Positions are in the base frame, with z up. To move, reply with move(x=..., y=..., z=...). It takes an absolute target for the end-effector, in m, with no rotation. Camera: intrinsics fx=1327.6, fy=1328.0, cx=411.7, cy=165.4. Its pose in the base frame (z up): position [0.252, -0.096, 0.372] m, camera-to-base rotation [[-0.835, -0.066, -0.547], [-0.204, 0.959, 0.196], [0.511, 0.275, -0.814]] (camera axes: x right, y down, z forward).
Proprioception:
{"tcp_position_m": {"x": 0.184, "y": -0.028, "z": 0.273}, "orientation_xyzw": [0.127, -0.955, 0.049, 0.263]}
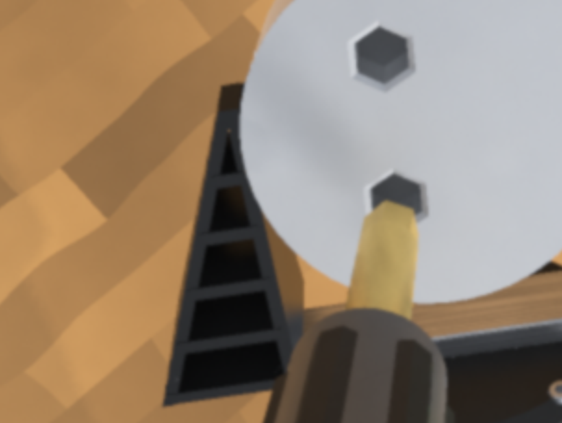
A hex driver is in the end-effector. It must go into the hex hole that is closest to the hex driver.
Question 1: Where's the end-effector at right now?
{"x": 0.184, "y": -0.028, "z": 0.273}
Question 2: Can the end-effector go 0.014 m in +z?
move(x=0.184, y=-0.028, z=0.287)
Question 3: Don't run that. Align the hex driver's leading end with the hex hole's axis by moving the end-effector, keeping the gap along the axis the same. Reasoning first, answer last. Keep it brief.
Now at {"x": 0.184, "y": -0.028, "z": 0.273}
Move by {"x": 0.000, "y": -0.002, "z": 0.000}
x: 0.184 + 0.000 = 0.184
y: -0.028 - 0.002 = -0.030
z: 0.273 + 0.000 = 0.273
Answer: move(x=0.184, y=-0.030, z=0.273)
